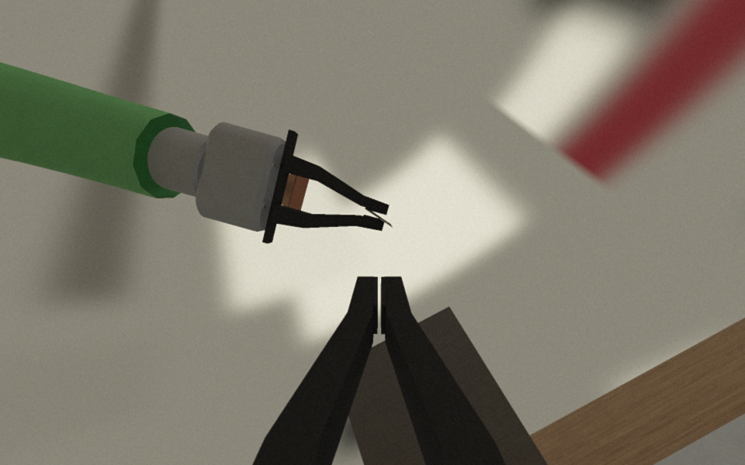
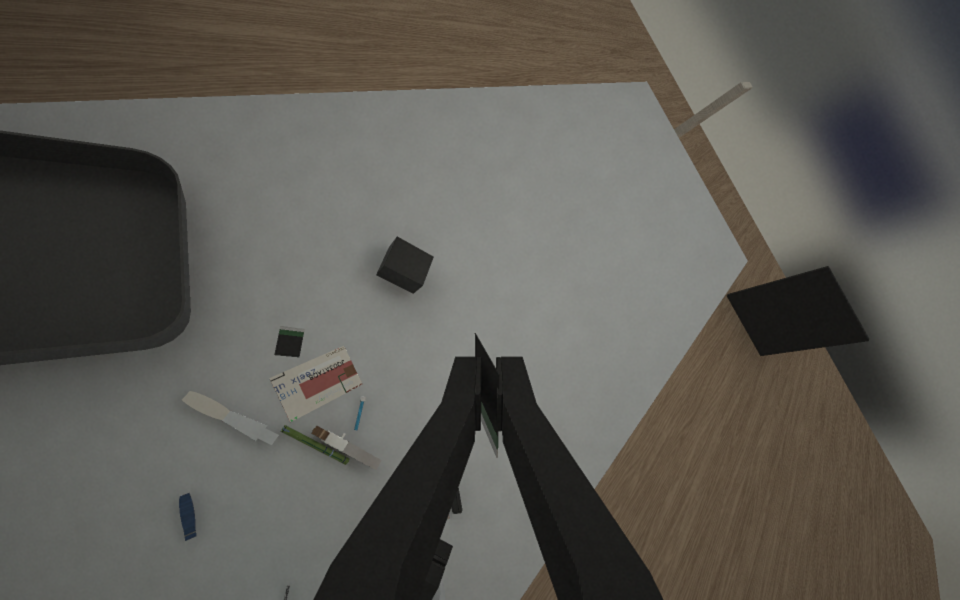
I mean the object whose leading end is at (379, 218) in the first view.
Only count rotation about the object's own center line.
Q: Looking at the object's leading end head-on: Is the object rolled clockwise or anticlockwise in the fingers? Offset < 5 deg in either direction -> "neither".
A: clockwise
